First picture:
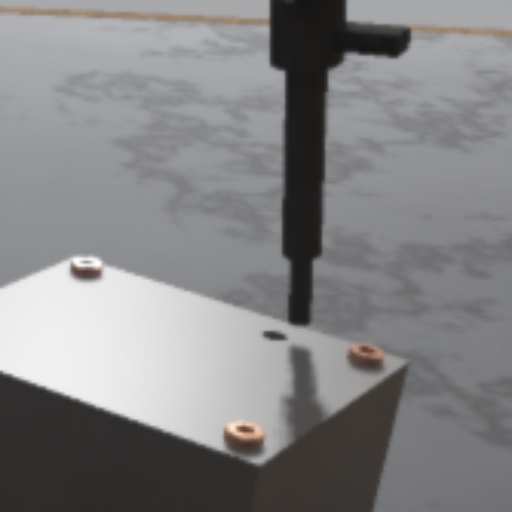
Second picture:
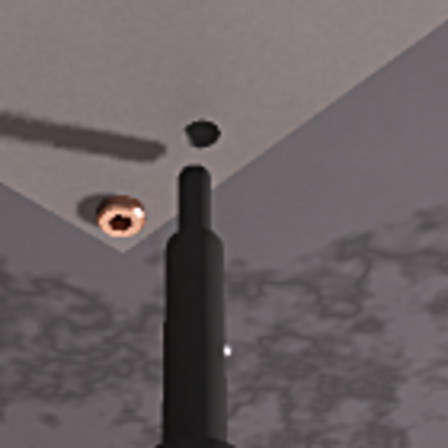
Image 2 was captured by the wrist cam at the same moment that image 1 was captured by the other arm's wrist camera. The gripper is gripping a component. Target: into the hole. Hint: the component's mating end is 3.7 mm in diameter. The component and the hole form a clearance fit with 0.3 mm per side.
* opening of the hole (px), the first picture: (274, 335)
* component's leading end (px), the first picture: (299, 321)
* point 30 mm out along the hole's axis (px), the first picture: (309, 159)
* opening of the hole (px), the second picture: (201, 134)
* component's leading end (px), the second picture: (194, 177)
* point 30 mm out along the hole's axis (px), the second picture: (218, 360)
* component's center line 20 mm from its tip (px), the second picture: (194, 299)
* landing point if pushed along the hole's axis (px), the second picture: (193, 157)
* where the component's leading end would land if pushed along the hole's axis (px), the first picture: (296, 338)
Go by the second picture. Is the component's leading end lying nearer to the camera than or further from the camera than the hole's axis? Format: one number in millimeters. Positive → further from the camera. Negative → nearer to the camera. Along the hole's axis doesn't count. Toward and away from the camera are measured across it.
3.4
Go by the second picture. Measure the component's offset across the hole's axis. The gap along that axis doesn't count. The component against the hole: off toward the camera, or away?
away
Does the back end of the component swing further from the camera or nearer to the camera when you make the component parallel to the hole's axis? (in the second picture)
further
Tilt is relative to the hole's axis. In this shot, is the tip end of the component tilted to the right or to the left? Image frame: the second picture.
It's tilted to the right.
